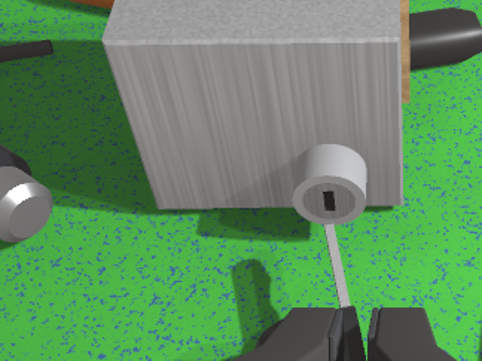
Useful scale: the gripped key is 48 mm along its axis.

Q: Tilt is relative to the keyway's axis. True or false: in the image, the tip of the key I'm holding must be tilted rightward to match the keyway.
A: True
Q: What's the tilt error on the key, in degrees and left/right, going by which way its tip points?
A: 11° left
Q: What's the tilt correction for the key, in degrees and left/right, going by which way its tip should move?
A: 11° right
